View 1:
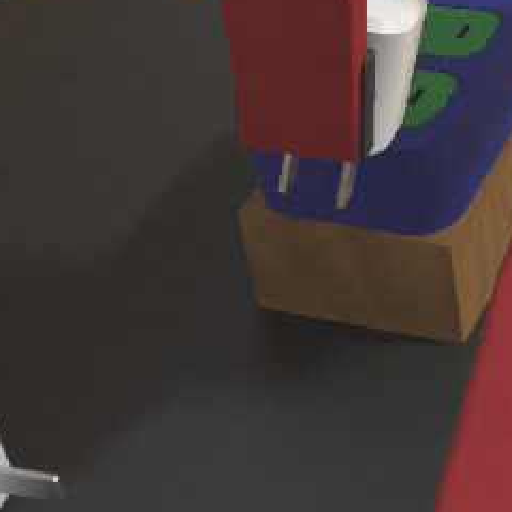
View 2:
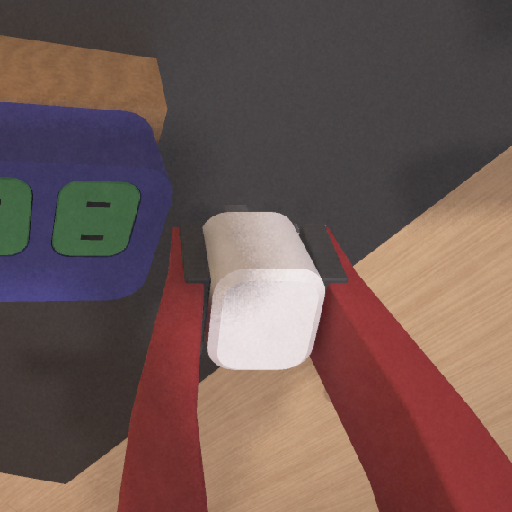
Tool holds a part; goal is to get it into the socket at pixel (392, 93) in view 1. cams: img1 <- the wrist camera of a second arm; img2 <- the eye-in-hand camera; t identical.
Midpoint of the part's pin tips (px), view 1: [315, 193]
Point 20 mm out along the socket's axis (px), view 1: [378, 25]
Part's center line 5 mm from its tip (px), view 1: [318, 174]
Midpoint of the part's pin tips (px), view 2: [232, 225]
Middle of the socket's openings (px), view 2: [95, 221]
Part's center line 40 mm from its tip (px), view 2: [258, 302]
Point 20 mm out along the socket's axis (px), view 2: [105, 274]
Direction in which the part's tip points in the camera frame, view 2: [0.00, -0.54, 0.84]
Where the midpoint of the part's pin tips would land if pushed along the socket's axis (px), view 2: [229, 219]
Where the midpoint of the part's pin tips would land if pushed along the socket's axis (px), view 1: [317, 203]
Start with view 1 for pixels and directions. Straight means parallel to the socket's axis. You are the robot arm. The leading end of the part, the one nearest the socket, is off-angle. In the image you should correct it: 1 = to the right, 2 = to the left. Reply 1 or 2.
1
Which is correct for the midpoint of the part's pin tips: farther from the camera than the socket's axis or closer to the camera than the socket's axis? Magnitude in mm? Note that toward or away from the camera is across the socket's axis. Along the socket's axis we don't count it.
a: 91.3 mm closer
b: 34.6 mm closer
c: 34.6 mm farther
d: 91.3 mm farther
b
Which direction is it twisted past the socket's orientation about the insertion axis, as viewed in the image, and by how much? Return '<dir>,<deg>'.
counterclockwise,10
